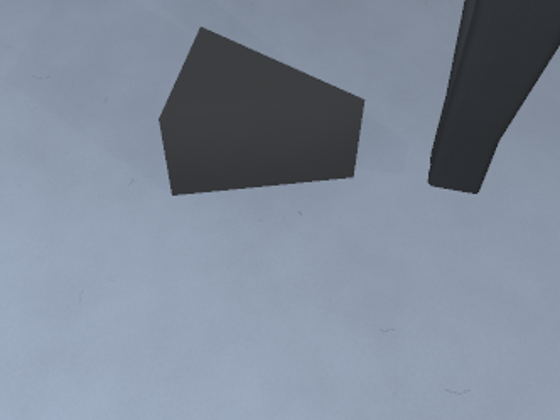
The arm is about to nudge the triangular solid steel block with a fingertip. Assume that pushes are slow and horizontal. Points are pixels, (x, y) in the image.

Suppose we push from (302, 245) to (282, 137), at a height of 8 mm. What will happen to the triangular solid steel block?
It slides, and turns counterclockwise by about 50° (seen from above).
